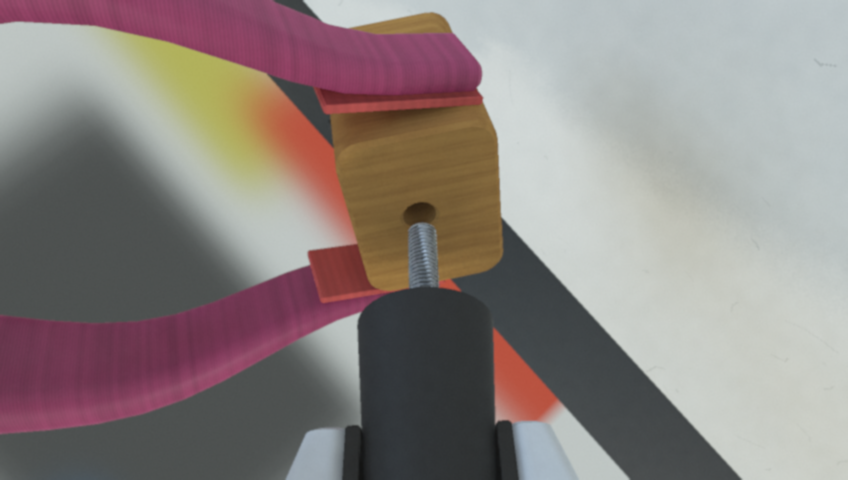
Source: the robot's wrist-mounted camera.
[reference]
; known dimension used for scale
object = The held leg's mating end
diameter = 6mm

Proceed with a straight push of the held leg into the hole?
Not yet. Swing the held leg's tail end 9° right and 3° toward the camera, pivoting on its tip. Shift the held leg 1.5 mm toward the camera. Then guide it straight in.
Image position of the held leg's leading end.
(422, 231)
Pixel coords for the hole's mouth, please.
(420, 216)
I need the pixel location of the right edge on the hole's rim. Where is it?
(436, 212)
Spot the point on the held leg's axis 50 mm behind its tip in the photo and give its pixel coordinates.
(430, 474)
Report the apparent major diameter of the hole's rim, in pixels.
34 px
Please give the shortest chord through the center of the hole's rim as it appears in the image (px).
25 px
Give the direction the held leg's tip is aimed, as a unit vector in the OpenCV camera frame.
[-0.03, -0.76, 0.65]
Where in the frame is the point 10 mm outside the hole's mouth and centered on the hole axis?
(428, 250)
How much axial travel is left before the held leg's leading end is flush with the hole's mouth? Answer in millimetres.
2.8 mm
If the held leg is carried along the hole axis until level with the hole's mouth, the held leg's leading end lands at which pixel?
(420, 222)
